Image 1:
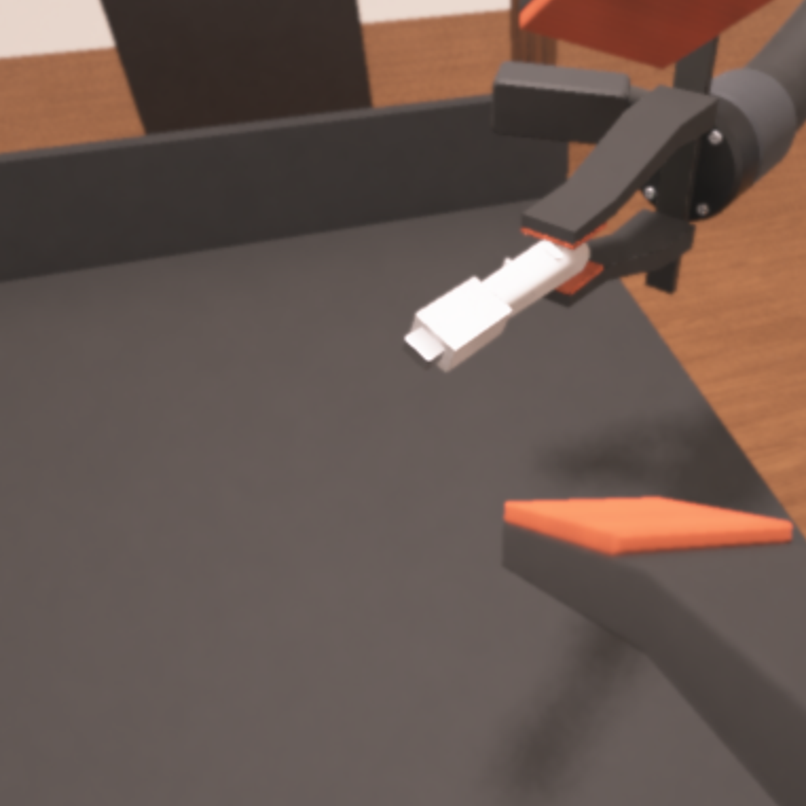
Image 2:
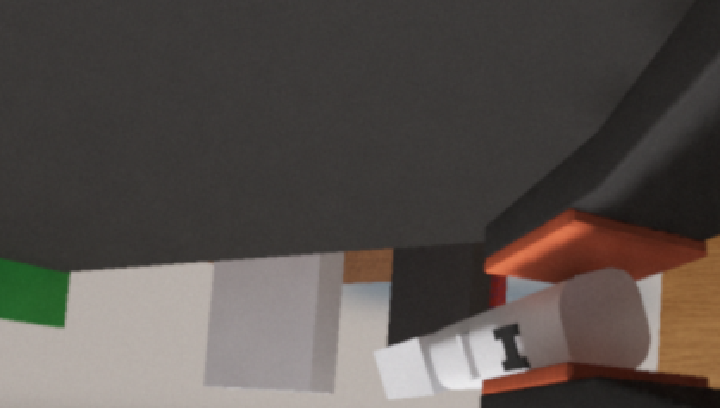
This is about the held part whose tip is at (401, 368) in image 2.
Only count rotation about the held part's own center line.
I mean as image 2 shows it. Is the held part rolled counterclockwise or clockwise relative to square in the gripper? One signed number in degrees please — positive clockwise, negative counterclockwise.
-21
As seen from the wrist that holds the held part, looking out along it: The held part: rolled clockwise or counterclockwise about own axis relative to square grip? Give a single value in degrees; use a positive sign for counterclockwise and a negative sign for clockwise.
21
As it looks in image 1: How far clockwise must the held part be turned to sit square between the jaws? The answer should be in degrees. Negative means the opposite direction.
-21
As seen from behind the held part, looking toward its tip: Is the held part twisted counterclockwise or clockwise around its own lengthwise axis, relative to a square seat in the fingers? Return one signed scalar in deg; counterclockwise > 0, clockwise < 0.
21
